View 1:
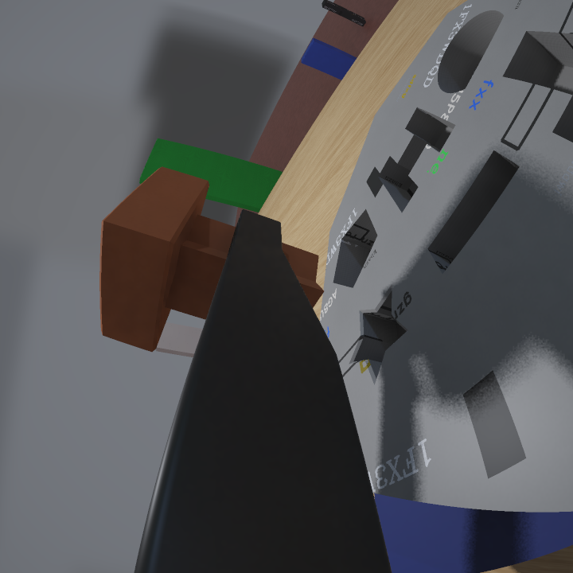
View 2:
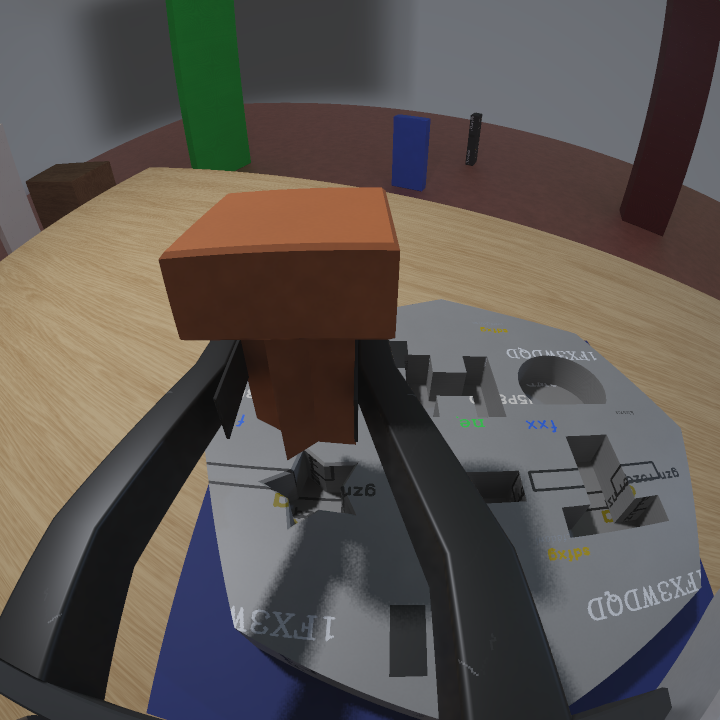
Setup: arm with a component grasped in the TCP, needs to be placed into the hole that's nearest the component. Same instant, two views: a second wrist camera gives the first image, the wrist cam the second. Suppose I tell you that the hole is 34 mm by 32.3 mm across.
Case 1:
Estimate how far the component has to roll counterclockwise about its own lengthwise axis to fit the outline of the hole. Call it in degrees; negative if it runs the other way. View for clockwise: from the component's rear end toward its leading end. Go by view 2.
-2
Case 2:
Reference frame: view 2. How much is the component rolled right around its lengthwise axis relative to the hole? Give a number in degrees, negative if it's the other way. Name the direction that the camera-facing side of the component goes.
2
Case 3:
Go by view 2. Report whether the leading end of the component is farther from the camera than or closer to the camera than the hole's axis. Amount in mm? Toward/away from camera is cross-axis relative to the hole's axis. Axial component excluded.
Farther, 3.6 mm
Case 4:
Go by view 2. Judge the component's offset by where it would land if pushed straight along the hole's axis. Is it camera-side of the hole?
No.
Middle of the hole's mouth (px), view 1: [375, 334]
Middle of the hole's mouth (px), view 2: [312, 485]
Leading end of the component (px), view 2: [310, 419]
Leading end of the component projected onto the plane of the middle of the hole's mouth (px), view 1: [375, 323]
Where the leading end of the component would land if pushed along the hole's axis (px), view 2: [318, 476]
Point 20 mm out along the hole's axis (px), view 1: [327, 320]
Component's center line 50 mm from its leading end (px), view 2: [295, 266]
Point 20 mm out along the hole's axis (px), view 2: [306, 449]
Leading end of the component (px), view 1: [304, 301]
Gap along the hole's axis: 29.7 mm
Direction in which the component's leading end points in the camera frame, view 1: [0.93, 0.29, 0.23]
